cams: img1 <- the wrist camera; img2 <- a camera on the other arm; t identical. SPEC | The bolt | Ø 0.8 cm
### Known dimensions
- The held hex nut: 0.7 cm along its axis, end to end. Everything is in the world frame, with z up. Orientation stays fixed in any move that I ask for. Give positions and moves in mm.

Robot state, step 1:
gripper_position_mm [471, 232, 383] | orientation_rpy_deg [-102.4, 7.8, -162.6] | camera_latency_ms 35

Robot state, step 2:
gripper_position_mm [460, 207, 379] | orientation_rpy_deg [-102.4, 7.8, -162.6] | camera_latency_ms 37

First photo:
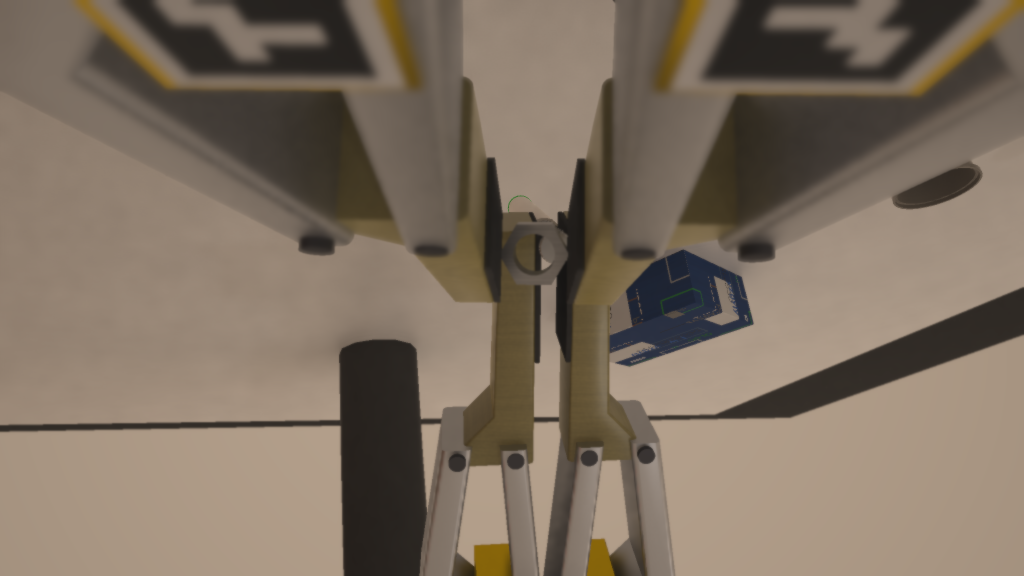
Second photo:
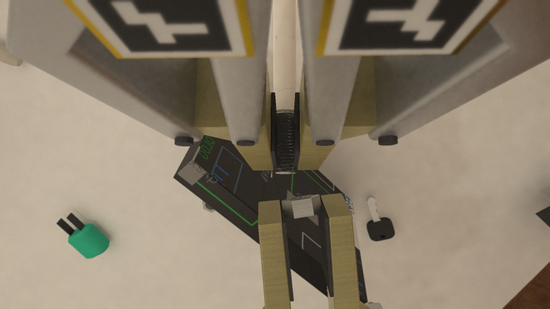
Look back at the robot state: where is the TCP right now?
[460, 207, 379]
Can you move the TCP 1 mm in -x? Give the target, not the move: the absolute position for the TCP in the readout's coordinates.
[459, 207, 379]
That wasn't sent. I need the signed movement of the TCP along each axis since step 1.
[-11, -25, -4]
